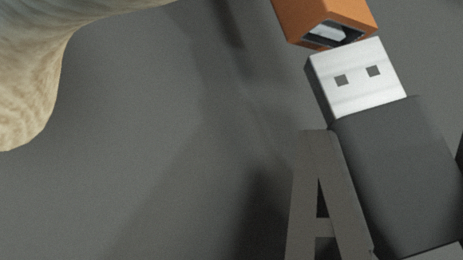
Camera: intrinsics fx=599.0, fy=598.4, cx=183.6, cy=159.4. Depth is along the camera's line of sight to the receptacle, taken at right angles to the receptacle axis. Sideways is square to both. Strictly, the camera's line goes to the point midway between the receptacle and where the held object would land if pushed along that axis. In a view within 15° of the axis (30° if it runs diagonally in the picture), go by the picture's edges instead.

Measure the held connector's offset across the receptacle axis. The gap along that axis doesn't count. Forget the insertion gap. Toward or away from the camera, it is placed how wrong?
Too much toward the camera

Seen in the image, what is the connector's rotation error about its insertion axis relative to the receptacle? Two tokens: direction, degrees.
anticlockwise 43

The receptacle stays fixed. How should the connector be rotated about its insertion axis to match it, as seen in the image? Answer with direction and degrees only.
clockwise 43 degrees

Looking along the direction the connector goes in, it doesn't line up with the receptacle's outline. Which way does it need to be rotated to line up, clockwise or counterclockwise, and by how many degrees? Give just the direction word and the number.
clockwise 43
